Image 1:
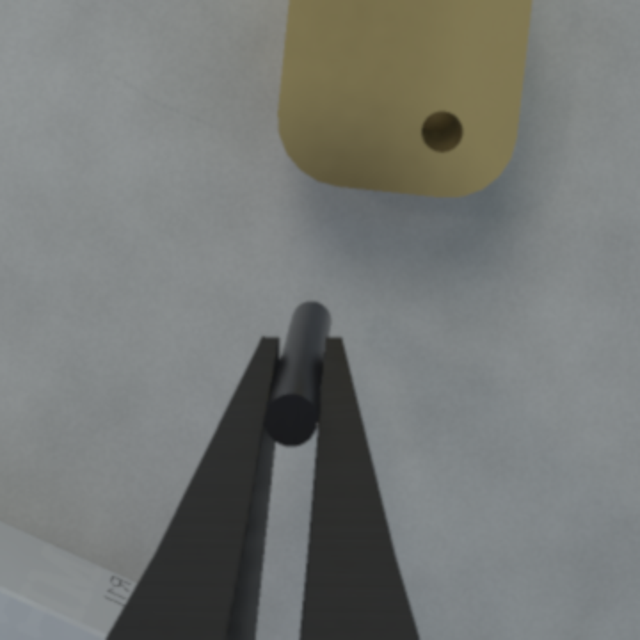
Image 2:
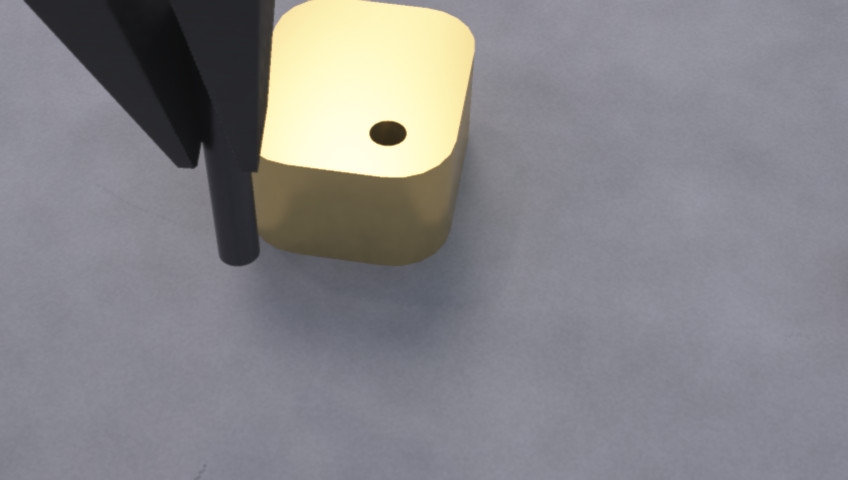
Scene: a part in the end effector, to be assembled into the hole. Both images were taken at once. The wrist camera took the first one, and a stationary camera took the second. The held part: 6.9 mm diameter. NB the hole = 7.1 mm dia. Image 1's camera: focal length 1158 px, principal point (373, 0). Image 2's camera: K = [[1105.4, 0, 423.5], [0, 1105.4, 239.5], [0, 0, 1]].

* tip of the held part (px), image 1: (311, 321)
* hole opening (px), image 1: (442, 131)
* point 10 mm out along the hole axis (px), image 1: (445, 142)
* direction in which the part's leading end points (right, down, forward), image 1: [0.00, 0.02, 1.00]
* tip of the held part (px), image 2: (239, 251)
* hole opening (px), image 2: (387, 133)
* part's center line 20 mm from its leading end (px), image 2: (227, 159)
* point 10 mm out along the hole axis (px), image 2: (387, 92)
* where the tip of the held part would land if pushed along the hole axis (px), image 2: (240, 258)
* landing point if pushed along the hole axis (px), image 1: (311, 317)
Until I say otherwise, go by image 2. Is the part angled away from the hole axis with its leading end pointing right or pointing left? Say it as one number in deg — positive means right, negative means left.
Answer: -1
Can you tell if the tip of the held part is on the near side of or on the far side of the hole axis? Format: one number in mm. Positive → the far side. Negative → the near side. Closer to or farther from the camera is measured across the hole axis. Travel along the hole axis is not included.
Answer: -28.1
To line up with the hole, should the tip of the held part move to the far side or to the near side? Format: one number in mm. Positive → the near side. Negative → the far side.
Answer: -28.1
